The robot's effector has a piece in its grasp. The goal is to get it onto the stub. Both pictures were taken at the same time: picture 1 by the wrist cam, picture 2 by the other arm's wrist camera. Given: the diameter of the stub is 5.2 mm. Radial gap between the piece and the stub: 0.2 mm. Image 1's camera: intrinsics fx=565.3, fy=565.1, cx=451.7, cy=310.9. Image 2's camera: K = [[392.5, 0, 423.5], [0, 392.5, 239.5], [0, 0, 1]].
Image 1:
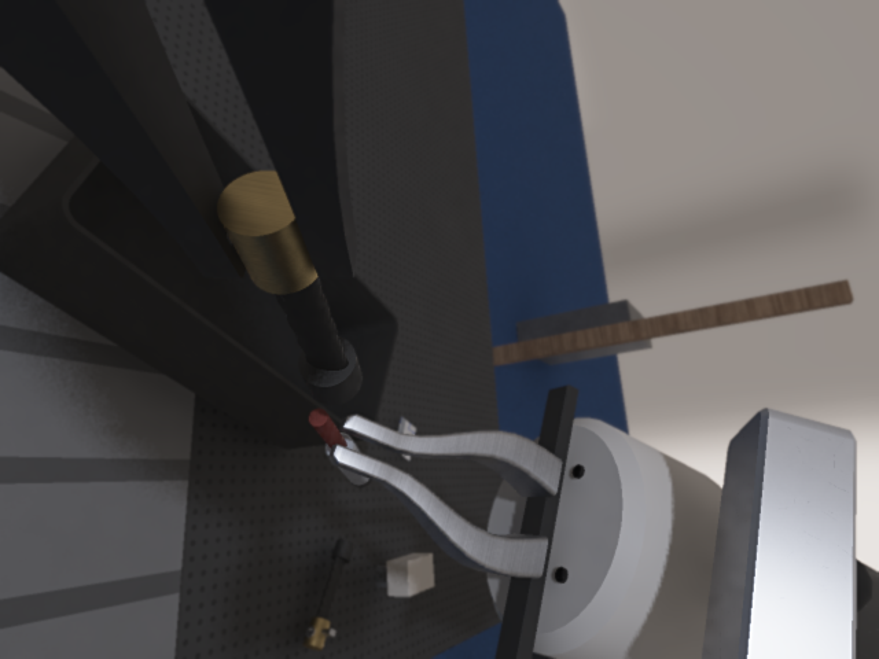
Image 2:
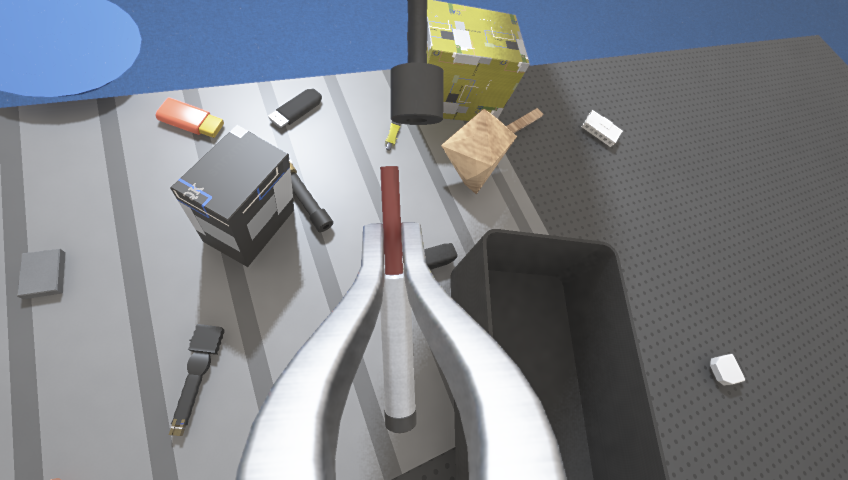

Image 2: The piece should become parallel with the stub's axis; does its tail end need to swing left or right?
left
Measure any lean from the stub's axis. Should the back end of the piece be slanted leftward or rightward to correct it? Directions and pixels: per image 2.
It should be slanted leftward.
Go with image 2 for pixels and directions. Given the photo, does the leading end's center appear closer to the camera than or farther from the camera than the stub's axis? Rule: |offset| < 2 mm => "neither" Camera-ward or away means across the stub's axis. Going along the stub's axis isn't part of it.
closer
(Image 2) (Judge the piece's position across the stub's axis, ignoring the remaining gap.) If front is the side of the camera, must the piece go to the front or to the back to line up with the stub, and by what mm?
To the back, 4 mm.
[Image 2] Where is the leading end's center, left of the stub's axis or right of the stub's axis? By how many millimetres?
right, 8 mm
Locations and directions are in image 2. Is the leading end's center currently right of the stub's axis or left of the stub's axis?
right
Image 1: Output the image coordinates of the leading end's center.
[335, 380]
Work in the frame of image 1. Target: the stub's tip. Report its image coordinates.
[318, 417]
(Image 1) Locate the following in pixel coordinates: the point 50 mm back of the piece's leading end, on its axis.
[291, 274]
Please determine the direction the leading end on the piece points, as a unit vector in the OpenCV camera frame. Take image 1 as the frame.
[-0.01, 0.50, 0.86]
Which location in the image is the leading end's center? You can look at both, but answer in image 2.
[416, 120]
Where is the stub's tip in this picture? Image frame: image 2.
[389, 166]
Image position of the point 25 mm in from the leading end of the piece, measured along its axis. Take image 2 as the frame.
[417, 21]
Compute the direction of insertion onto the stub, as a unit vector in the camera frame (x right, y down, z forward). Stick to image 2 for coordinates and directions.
[0.04, 0.99, 0.10]
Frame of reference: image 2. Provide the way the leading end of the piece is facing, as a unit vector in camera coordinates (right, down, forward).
[-0.01, 0.99, 0.11]
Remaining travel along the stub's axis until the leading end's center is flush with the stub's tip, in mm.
12 mm
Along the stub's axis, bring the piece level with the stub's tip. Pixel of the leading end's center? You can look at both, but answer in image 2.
[418, 164]
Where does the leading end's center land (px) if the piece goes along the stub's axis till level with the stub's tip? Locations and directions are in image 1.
[343, 395]
